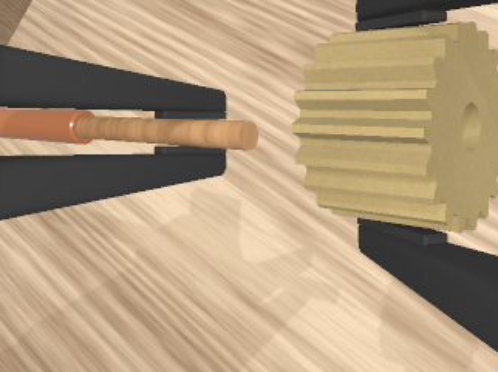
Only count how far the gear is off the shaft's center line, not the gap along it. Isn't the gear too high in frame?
Yes

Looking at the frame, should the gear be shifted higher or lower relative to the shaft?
Lower

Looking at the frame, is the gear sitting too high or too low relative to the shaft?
Too high

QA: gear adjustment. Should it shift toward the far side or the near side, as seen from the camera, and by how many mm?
Far side, 3.3 mm

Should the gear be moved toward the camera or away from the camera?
away from the camera

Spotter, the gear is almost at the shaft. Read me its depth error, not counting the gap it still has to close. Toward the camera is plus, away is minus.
+3.3 mm
